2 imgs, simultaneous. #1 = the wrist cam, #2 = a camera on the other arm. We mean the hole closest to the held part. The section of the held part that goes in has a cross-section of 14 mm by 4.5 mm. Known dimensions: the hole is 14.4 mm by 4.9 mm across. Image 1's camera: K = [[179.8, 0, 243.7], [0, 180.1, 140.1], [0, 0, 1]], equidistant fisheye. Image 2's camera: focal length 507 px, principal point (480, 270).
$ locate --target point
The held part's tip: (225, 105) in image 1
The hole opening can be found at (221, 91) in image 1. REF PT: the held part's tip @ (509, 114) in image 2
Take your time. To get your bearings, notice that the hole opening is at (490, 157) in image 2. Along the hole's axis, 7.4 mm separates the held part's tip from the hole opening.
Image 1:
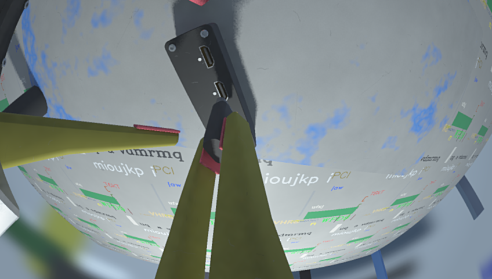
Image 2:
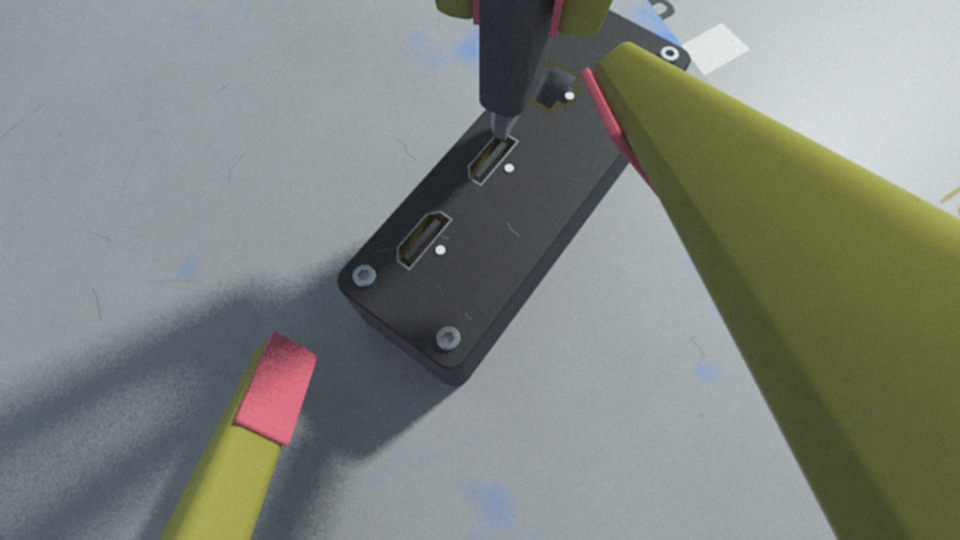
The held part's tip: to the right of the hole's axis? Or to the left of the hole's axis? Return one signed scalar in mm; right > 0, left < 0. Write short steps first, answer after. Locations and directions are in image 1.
Tip at (225, 105), hole at (221, 91)
Gap along the axis ≈ 7.4 mm
Pushed straight in, it lands at (226, 100)
Its miss has a component of 6.5 px right
Scale that way ≈ 1.47 px/mm
Offset = 6.5 / 1.47 = 4.4 mm
Answer: 4.4

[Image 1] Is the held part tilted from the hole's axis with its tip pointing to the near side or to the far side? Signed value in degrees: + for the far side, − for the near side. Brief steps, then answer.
Tip at (225, 105)
30 mm back along its center line: (220, 132)
If it were straight, that would be at (220, 132)
The difference has a component of 0.0 px to the near side
At about 1.54 px/mm, that's 0.0 / 1.54 = 0.0 mm
Its back end leans asin(0.0 / 30) = 0° that way
Answer: 0

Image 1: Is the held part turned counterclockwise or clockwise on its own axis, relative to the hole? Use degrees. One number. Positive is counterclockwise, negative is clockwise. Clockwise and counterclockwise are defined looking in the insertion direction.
10

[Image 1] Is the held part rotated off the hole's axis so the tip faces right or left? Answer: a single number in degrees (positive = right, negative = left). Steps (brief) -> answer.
Tip at (225, 105)
30 mm back along its center line: (220, 132)
If it were straight, that would be at (220, 132)
The difference has a component of 0.0 px left
At about 1.93 px/mm, that's 0.0 / 1.93 = 0.0 mm
Its back end leans asin(0.0 / 30) = 0° that way
Answer: 0

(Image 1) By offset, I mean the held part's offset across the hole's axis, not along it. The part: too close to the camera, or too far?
Too far

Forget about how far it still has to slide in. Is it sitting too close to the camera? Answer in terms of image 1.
No

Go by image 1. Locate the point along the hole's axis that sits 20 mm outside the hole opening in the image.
(218, 104)

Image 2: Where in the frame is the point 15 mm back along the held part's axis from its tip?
(513, 65)

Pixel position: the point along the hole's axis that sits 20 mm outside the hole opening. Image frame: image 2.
(492, 99)

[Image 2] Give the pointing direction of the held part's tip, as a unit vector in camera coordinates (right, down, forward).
[0.00, 0.36, 0.93]

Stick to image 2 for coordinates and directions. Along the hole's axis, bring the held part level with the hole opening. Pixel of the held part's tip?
(507, 134)
